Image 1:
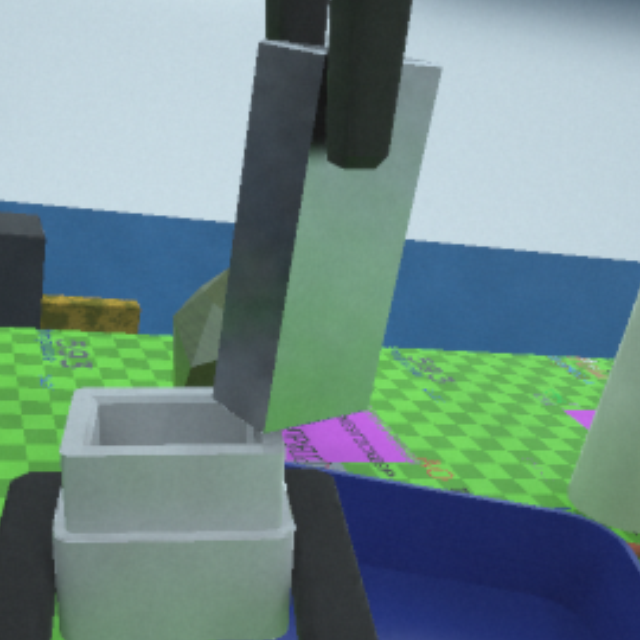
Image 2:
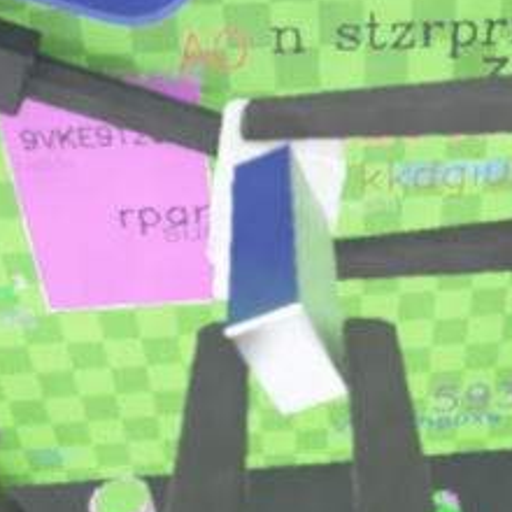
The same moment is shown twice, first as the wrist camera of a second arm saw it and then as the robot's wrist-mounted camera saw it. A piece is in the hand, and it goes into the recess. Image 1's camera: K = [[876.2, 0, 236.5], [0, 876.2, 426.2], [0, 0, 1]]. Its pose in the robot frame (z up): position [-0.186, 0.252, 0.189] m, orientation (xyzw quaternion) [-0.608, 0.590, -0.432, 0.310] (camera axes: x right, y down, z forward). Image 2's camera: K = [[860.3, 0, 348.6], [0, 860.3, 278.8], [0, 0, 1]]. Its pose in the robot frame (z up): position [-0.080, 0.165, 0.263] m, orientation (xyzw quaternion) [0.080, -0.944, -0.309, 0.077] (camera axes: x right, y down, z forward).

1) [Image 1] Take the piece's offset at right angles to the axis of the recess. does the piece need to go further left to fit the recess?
yes

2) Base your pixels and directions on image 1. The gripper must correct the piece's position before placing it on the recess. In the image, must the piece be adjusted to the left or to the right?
To the left

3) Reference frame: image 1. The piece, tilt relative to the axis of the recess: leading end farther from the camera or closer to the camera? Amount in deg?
0 degrees

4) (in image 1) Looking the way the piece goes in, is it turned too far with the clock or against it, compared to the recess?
Against it

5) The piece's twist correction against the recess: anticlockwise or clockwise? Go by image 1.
The twist correction is clockwise.

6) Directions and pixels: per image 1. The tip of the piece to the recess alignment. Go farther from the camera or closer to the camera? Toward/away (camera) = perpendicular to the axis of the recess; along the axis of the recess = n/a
Closer

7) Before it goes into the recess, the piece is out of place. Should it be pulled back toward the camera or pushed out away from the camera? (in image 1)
Pulled back

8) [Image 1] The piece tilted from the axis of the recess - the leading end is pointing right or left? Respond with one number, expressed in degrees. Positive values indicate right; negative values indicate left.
-6

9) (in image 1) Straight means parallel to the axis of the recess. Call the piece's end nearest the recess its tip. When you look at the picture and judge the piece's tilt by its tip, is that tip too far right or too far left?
The tip is too far left.

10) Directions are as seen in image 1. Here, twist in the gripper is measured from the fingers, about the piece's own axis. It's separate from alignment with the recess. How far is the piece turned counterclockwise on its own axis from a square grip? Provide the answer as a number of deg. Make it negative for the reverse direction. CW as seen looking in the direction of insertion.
+23
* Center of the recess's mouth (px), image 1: [173, 418]
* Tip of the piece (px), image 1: [290, 406]
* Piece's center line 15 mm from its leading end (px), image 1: [312, 281]
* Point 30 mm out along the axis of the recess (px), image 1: [171, 145]
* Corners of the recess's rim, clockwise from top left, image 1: [97, 398], [247, 397], [256, 441], [89, 442]
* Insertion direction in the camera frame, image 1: [-0.02, 0.90, 0.44]
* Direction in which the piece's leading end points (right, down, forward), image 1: [-0.13, 0.89, 0.44]
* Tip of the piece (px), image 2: [282, 193]
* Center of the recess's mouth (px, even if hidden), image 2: [273, 253]
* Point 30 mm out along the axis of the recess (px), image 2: [273, 396]
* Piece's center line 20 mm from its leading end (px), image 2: [285, 272]
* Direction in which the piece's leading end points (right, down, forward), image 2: [-0.09, -0.62, 0.78]
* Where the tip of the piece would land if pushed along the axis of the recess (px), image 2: [282, 189]
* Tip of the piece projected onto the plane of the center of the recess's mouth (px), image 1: [290, 414]

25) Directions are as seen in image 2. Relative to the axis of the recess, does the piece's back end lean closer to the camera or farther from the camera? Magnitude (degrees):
6 degrees closer

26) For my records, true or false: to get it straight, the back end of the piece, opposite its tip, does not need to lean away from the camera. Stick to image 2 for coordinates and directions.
False
